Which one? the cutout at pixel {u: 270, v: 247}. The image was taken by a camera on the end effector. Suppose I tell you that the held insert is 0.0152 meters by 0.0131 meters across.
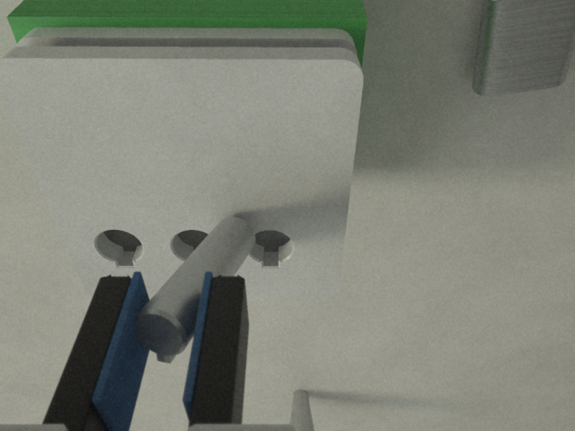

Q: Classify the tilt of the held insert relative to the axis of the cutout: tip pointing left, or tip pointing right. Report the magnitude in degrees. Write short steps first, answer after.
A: Tip at (236, 234)
30 mm back along its center line: (194, 289)
If it were straight, that would be at (226, 314)
The difference has a component of 33.4 px left
At about 3.91 px/mm, that's 33.4 / 3.91 = 8.5 mm
Its back end leans asin(8.5 / 30) = 16° that way, so its tip points right
Answer: right, 16°
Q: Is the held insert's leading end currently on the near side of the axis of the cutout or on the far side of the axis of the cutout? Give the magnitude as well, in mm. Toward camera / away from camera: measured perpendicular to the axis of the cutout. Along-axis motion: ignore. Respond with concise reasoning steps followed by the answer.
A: Tip at (236, 234), cutout at (270, 247)
Gap along the axis ≈ 3.6 mm
Pushed straight in, it lands at (237, 227)
Its miss has a component of 18.3 px to the near side
Scale that way ≈ 2.23 px/mm
Offset = 18.3 / 2.23 = 8.2 mm
Answer: near side, 8.2 mm
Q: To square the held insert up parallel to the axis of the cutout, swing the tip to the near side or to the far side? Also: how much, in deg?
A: near side, 14°
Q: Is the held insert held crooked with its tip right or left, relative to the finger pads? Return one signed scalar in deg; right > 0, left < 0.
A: 15
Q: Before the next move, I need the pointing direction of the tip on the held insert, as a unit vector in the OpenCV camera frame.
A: [0.26, -0.42, 0.87]
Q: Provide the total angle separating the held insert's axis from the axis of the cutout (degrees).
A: 21°
